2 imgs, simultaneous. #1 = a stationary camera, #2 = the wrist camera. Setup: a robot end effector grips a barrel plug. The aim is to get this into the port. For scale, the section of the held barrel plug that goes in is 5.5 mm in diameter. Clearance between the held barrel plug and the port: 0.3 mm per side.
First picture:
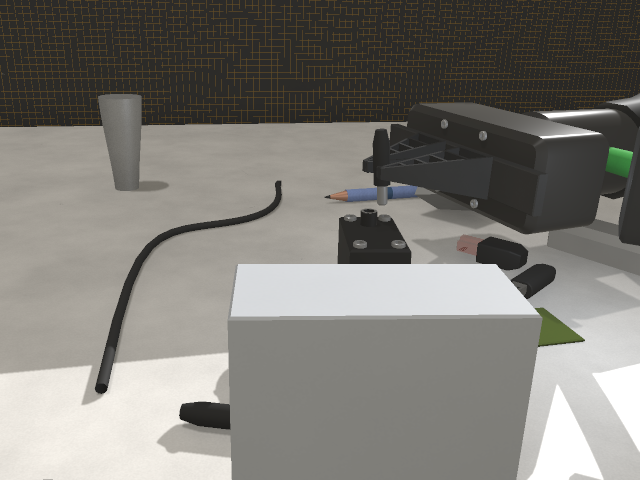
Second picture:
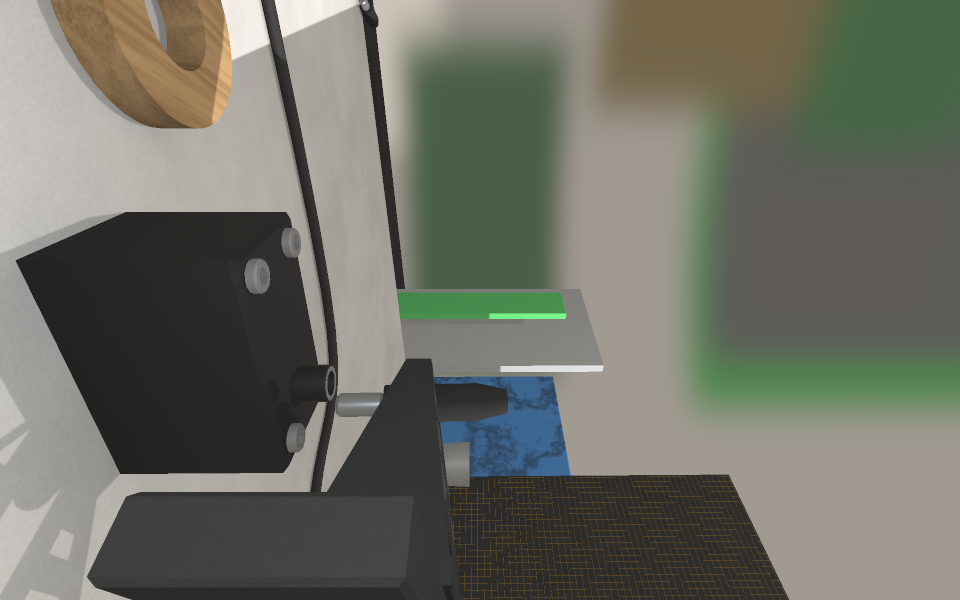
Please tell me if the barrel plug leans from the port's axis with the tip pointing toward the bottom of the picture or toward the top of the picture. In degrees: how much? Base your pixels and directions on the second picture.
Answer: Down, 1 degree
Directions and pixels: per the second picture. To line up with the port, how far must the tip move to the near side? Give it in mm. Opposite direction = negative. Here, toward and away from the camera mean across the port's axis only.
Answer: -4.9
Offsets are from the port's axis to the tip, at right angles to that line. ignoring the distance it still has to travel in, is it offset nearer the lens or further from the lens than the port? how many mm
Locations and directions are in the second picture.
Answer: nearer the lens, 4.9 mm
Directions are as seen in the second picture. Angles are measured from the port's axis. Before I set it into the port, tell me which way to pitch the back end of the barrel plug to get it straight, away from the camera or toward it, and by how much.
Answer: Toward the camera by 4°
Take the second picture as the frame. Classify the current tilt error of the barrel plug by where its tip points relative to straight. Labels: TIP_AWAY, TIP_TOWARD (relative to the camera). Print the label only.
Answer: TIP_TOWARD
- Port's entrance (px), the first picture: (369, 210)
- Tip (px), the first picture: (382, 204)
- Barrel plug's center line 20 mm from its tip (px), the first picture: (381, 167)
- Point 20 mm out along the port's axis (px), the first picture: (371, 174)
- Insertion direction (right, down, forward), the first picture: [-0.03, 0.94, 0.34]
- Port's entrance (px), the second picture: (330, 383)
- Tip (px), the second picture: (336, 405)
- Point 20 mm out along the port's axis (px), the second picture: (412, 382)
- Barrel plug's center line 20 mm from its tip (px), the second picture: (423, 403)
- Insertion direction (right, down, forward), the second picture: [-1.00, 0.00, -0.02]
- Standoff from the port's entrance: 3.1 mm
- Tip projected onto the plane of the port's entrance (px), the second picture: (323, 405)
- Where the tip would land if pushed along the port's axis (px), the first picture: (381, 210)
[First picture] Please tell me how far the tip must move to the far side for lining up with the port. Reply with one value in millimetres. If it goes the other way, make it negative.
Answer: -2.2
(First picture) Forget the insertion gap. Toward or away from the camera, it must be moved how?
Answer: Toward the camera
